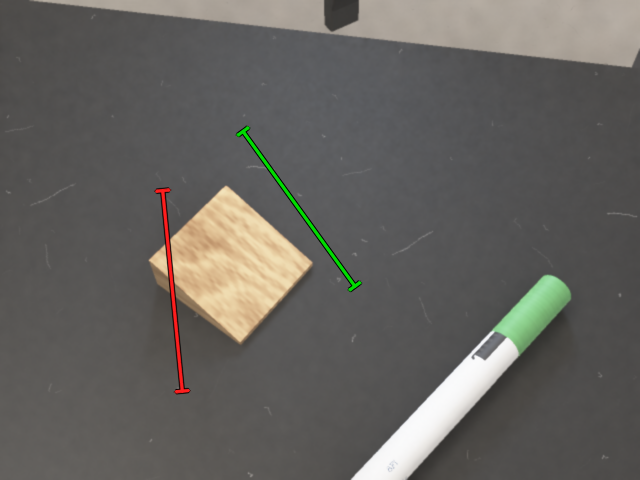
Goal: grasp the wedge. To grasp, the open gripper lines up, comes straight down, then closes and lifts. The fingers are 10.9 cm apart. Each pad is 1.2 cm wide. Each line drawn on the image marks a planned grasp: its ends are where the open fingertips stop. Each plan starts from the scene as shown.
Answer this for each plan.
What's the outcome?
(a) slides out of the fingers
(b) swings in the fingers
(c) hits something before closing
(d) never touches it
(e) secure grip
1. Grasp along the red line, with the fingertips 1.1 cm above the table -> a
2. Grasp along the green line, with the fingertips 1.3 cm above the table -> d
